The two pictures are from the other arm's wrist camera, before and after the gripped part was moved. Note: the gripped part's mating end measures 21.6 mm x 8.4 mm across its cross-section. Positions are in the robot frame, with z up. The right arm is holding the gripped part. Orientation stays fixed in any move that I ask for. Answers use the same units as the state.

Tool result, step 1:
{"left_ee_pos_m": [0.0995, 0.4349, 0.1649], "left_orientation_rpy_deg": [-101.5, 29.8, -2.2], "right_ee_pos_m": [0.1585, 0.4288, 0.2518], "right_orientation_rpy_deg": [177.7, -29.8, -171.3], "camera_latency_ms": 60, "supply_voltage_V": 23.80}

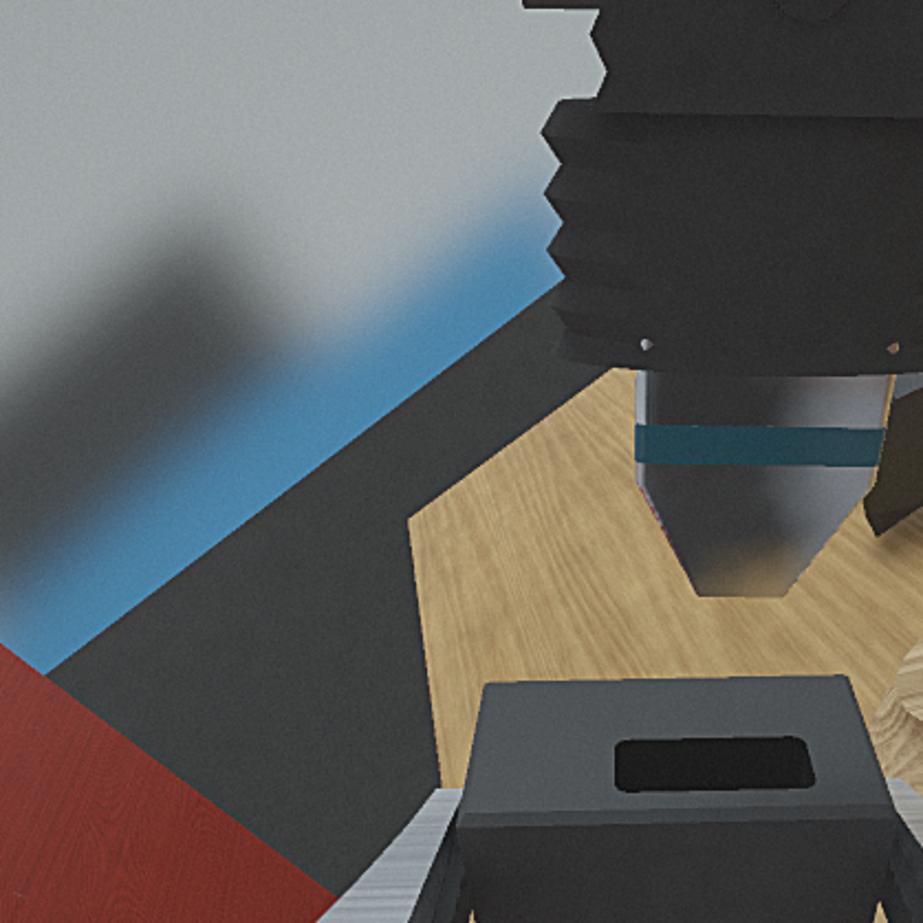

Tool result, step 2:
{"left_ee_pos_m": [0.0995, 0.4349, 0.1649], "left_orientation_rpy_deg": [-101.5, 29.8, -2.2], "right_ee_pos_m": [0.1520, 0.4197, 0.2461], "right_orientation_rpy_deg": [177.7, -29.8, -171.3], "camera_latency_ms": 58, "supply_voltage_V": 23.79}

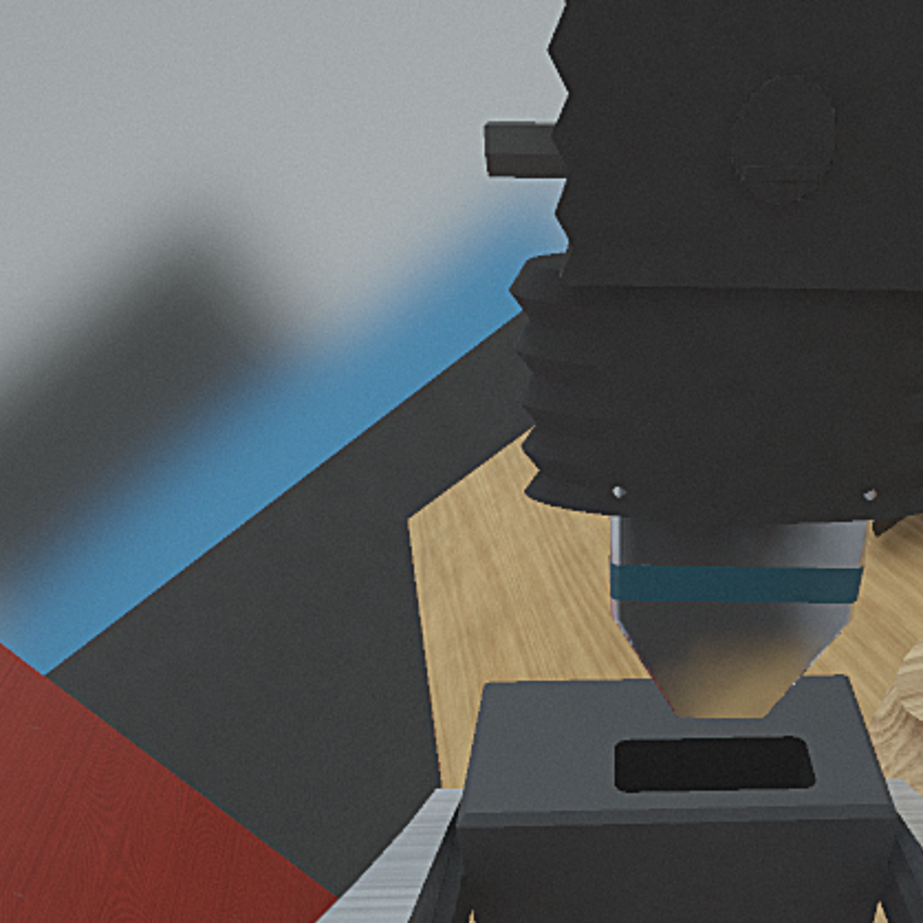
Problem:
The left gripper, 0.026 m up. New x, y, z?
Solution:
[0.0995, 0.4349, 0.1909]

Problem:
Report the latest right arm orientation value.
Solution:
[177.7, -29.8, -171.3]
